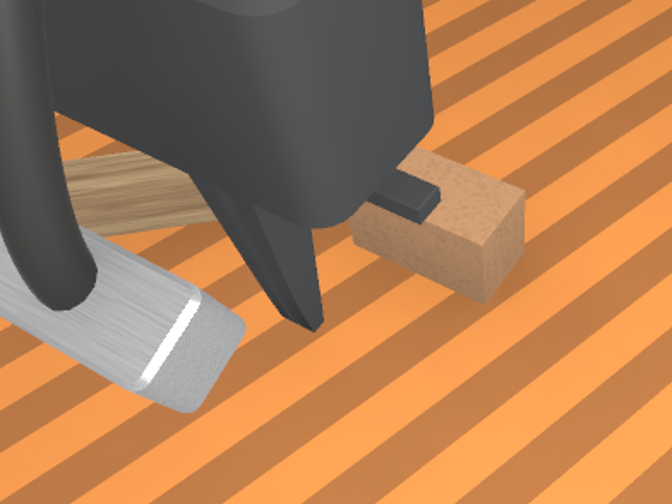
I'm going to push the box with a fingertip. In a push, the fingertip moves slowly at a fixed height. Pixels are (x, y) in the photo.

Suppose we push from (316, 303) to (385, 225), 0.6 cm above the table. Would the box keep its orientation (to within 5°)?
No
